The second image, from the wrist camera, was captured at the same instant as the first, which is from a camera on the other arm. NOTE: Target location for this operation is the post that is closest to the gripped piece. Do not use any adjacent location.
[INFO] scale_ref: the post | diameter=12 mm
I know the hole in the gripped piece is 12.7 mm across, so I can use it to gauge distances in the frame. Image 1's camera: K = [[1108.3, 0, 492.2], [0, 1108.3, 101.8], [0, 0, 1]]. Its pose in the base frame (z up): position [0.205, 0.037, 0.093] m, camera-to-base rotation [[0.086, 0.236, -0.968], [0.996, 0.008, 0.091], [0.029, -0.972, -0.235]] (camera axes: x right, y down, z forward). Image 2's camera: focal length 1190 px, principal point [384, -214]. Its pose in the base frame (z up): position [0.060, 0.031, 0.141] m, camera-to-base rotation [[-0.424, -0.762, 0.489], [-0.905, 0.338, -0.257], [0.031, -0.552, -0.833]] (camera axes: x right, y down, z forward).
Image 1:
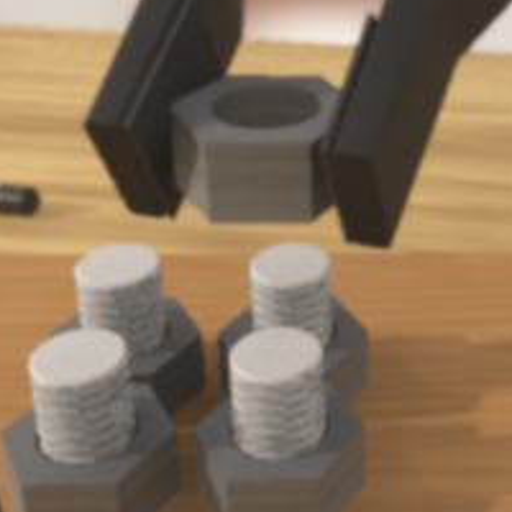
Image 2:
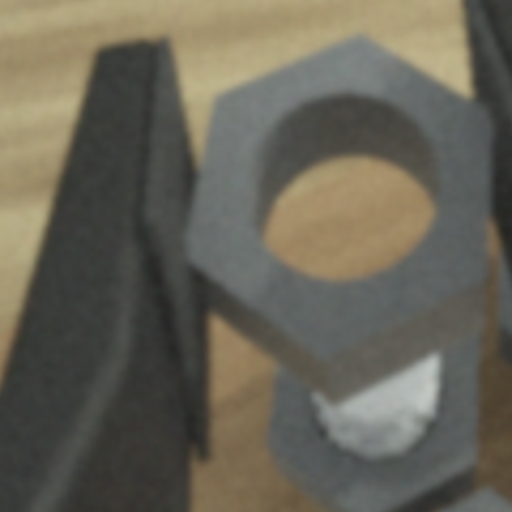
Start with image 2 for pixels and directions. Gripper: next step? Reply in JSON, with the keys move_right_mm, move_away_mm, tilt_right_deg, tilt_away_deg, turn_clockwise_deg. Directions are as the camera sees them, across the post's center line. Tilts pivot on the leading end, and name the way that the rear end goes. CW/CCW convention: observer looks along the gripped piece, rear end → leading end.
{"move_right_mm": 0.0, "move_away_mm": 0.1, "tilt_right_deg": 0, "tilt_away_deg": 0, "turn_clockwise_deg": 0}
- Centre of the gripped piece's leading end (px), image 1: [270, 185]
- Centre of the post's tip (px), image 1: [276, 351]
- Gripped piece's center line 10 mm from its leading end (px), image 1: [267, 107]
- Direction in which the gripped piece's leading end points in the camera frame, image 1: [-0.04, 0.92, 0.39]
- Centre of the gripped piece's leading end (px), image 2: [352, 241]
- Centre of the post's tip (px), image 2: [369, 346]
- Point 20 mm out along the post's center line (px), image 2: [355, 259]
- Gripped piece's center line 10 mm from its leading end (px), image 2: [343, 182]
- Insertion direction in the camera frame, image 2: [0.04, 0.67, 0.74]
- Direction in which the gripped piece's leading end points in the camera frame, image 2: [0.04, 0.67, 0.74]
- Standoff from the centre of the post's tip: 0.024 m
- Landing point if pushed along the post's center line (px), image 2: [369, 348]
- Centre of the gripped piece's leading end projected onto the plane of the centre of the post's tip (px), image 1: [276, 351]
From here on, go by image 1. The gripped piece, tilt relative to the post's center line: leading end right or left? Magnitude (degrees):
0 degrees
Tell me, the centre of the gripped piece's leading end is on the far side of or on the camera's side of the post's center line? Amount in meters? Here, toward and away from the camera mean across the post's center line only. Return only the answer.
0.000 m
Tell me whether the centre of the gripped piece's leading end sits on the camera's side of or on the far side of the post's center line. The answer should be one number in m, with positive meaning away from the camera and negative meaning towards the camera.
0.000
